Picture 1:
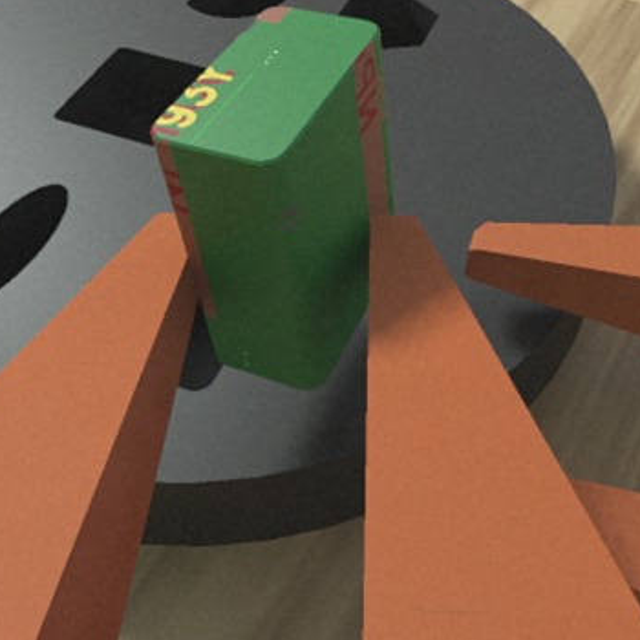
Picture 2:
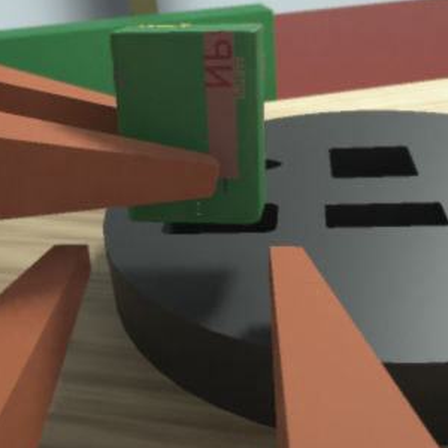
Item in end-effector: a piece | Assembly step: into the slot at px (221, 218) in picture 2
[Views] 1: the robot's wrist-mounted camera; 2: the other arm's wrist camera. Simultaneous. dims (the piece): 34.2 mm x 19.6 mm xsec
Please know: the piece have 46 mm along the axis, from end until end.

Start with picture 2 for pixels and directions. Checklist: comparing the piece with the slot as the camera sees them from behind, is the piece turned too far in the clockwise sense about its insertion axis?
Yes
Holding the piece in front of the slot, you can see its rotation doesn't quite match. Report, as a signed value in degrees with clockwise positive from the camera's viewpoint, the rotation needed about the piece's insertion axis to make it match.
-3 degrees
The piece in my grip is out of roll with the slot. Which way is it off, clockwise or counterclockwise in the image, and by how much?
Clockwise, by 3°.
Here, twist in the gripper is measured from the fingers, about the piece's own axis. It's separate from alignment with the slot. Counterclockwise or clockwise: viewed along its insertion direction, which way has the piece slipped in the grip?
It has slipped clockwise in the grip.
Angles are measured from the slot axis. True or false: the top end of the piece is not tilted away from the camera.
False
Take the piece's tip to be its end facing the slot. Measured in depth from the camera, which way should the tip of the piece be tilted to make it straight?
Away from the camera
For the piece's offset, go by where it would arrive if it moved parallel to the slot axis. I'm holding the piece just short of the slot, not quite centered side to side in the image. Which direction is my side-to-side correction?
Rightward.
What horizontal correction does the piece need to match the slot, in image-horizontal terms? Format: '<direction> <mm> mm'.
right 6.2 mm
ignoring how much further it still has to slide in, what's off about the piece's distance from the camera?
it's too close
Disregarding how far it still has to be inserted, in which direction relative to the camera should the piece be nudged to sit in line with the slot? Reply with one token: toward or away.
away
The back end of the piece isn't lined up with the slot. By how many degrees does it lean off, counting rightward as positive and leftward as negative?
+3°
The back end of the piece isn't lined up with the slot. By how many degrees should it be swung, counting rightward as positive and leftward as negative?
-3°
